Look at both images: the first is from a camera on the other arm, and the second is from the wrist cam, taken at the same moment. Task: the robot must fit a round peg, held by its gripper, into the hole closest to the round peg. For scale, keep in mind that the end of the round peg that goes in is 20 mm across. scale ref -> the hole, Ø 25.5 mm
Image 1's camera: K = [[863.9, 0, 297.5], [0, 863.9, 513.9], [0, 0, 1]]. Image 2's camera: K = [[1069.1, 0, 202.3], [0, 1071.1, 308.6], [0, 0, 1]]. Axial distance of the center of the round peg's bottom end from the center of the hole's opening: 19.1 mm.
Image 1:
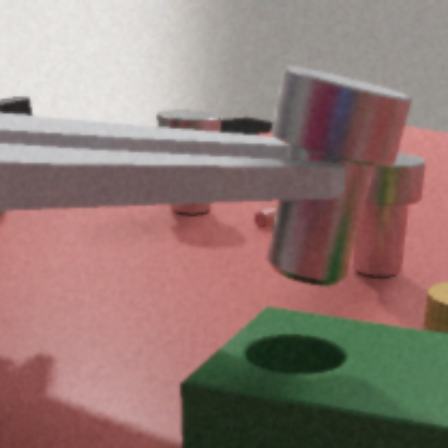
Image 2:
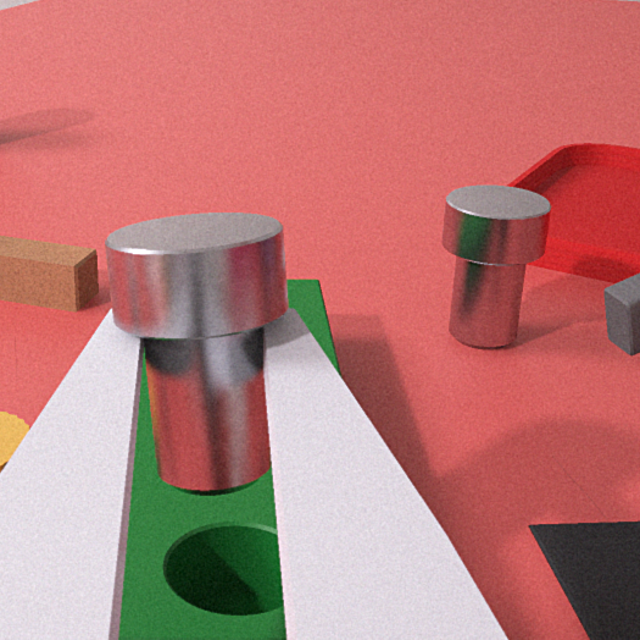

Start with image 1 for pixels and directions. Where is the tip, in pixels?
(304, 274)

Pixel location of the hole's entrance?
(295, 353)

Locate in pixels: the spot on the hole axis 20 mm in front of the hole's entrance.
(298, 275)

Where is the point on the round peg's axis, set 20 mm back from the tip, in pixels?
(323, 190)

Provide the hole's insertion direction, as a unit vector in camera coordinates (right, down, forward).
[-0.05, 0.85, 0.53]

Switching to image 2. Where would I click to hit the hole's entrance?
(236, 565)

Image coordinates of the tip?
(215, 475)

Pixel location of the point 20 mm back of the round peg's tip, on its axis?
(205, 366)

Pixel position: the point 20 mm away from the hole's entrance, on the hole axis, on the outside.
(238, 471)

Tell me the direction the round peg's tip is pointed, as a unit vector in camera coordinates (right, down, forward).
[0.08, 0.96, 0.27]

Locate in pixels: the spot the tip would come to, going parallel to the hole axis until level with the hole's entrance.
(214, 564)

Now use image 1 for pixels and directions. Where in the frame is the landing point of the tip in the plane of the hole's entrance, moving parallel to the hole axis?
(301, 348)

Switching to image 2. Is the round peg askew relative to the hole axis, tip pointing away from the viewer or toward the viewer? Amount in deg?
9 degrees toward

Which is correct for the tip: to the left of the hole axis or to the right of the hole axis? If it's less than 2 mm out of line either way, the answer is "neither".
left

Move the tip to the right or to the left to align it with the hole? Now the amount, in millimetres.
4.0 mm right
